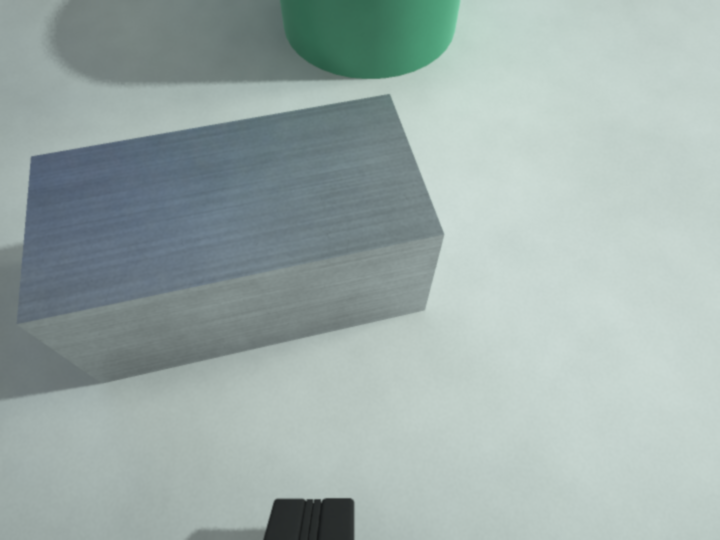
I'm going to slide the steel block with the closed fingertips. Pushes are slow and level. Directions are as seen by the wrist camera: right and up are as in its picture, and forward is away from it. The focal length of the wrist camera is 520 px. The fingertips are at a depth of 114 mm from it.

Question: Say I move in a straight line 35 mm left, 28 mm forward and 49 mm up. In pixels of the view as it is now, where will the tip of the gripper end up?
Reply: (196, 294)

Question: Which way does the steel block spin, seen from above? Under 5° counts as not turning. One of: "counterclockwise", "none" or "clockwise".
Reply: clockwise

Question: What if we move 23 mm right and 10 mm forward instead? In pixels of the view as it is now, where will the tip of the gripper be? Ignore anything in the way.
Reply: (415, 504)
